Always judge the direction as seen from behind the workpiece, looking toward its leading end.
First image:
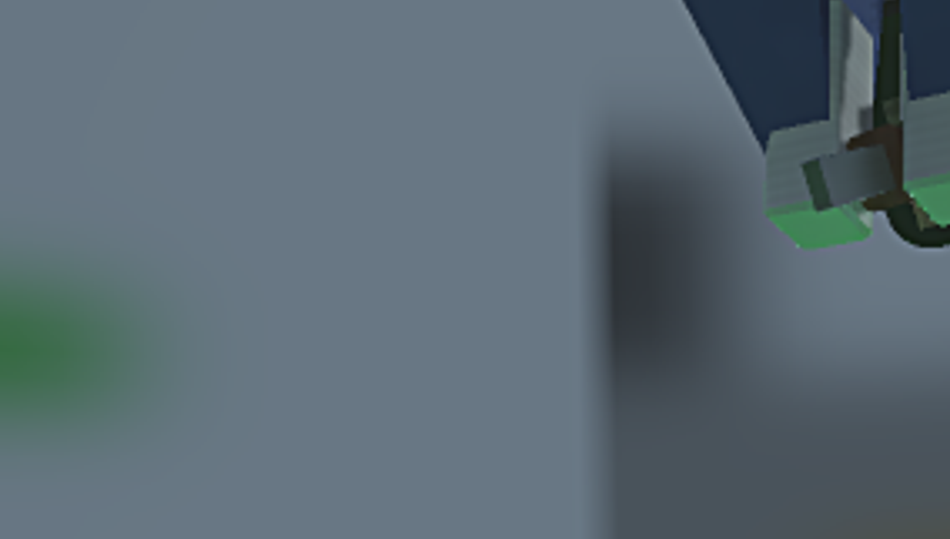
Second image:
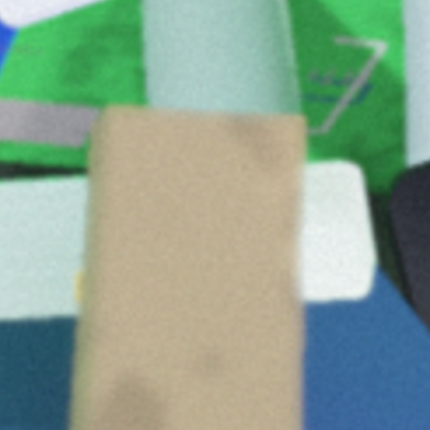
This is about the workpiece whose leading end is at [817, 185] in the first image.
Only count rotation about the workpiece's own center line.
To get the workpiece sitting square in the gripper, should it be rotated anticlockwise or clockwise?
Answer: anticlockwise
